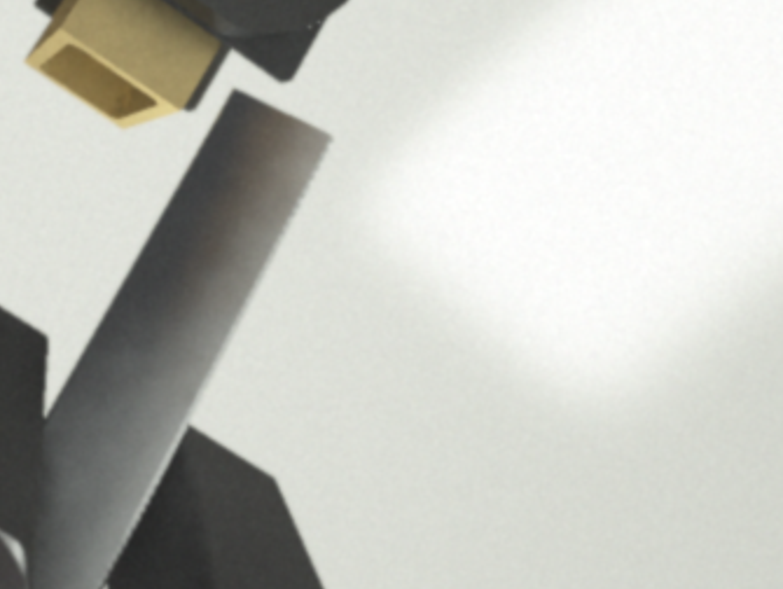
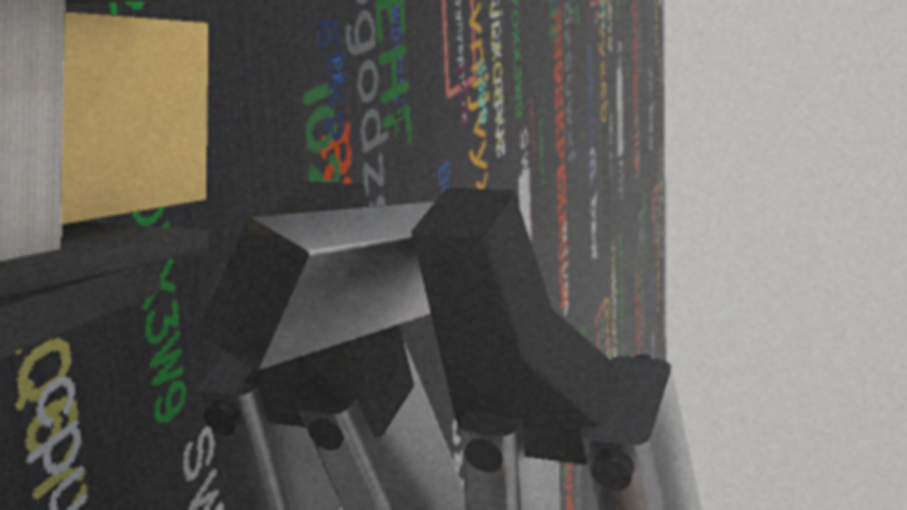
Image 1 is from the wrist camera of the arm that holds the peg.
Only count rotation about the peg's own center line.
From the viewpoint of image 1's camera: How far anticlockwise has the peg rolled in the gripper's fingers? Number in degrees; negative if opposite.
23
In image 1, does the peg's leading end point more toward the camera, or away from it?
Away
